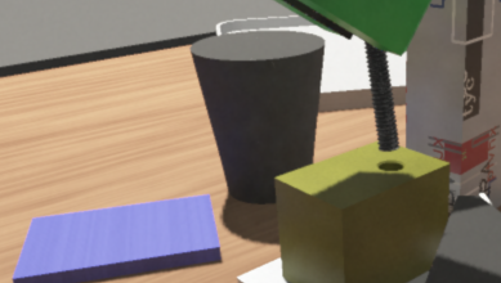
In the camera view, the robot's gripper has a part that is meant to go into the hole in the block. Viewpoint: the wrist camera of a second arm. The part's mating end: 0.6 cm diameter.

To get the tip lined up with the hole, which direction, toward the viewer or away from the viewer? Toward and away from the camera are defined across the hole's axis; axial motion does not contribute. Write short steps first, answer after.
Tip at x=389, y=149, hole at x=391, y=165
Gap along the axis ≈ 6.8 mm
Pushed straight in, it lands at x=389, y=172
Its miss has a component of 6.8 px toward the viewer
Scale that way ≈ 1.43 px/mm
Offset = 6.8 / 1.43 = 4.8 mm
Answer: Away
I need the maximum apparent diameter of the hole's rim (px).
25 px
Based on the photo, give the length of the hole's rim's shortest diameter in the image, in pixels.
10 px
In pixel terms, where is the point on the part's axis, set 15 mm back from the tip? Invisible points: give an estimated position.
x=381, y=93
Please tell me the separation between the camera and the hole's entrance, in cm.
18.9 cm
